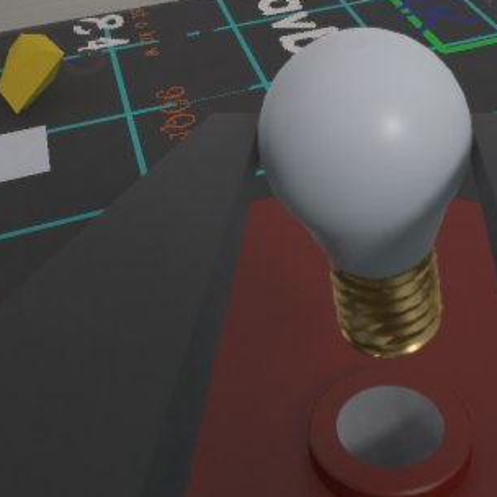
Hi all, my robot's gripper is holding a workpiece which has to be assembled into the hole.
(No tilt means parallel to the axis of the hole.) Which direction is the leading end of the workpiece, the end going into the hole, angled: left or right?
right
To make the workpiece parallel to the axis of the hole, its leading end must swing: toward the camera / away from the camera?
toward
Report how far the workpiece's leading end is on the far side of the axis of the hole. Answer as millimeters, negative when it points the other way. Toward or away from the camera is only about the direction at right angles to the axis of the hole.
1.0
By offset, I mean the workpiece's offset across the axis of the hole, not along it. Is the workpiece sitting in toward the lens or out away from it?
out
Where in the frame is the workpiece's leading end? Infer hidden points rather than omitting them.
[390, 318]
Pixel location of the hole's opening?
[390, 424]
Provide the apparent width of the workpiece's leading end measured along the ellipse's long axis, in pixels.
95 px
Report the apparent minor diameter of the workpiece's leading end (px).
74 px
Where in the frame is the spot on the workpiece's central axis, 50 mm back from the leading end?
[353, 50]
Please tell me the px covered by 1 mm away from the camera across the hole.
4.6
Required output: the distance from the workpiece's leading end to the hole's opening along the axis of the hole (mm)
19.8 mm
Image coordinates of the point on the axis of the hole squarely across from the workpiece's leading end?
[391, 323]
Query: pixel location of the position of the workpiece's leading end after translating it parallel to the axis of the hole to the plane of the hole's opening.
[390, 420]
